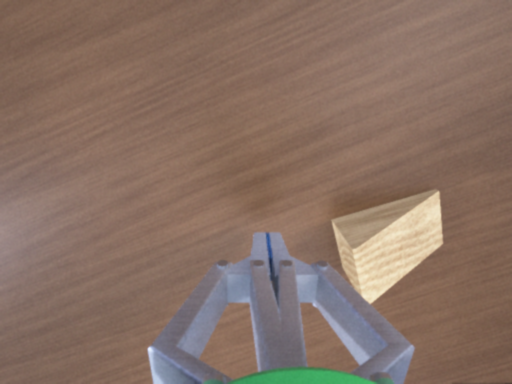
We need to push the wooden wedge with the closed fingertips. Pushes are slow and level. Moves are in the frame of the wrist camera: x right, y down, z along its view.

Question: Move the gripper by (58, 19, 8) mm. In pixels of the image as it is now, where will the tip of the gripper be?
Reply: (364, 273)

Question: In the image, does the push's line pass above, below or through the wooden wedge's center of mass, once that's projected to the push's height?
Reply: Below it

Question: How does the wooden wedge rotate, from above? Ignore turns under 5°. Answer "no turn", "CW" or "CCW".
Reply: CCW
